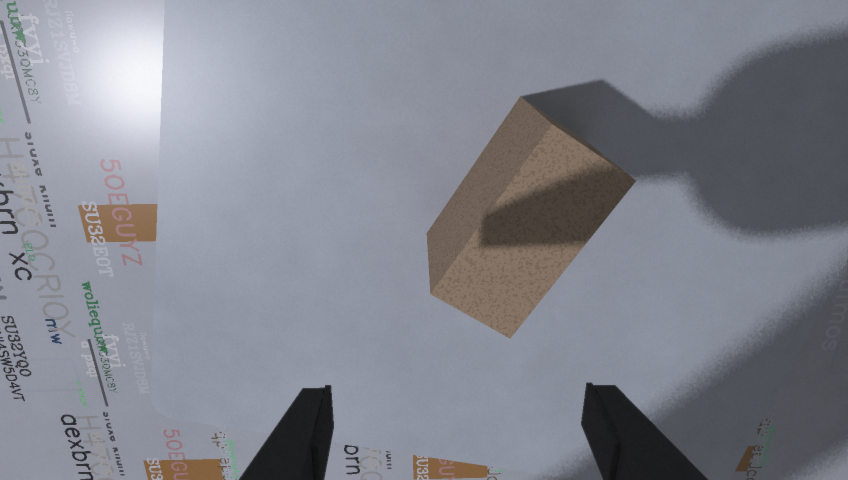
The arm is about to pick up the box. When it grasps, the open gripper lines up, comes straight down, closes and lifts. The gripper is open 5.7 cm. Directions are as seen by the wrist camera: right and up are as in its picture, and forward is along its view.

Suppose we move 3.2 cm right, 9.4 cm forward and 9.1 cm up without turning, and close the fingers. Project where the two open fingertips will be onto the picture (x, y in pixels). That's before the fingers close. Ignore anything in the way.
(452, 102) and (597, 102)

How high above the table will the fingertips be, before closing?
2.7 cm

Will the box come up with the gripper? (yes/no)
no

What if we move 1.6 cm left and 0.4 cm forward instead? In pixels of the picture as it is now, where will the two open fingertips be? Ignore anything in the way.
(269, 400) and (511, 398)

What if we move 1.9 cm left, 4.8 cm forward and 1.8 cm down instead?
(297, 417) and (480, 415)

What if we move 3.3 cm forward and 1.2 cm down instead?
(351, 415) and (550, 413)

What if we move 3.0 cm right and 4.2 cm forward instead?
(456, 365) and (645, 363)
